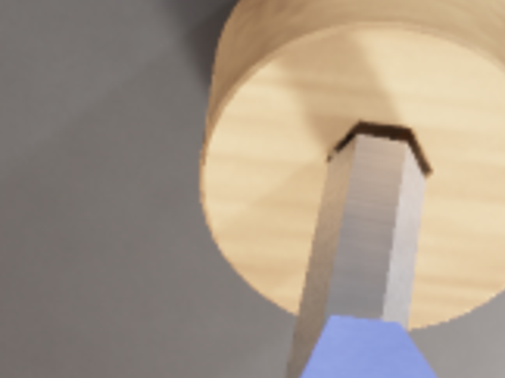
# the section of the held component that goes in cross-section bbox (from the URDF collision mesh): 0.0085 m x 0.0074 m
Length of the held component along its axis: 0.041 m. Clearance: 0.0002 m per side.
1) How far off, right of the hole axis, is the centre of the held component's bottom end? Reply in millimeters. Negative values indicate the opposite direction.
-0.1

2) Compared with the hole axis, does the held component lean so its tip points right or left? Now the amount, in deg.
right, 7°

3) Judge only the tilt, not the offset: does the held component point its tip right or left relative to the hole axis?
right

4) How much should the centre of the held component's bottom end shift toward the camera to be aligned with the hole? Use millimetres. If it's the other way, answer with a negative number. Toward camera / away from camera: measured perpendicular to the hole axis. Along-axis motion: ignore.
-0.1

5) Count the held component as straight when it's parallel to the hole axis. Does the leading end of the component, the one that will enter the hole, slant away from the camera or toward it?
toward

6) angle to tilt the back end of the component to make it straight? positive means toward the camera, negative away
+4°

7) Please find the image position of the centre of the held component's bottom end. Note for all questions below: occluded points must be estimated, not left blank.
(377, 168)

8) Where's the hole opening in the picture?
(378, 165)

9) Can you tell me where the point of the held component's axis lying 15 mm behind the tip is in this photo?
(356, 295)

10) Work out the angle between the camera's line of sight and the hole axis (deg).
35°

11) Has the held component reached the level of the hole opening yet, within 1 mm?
yes

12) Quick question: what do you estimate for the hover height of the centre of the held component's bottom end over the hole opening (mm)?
0.6 mm

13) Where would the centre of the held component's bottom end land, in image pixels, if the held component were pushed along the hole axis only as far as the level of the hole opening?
(377, 164)
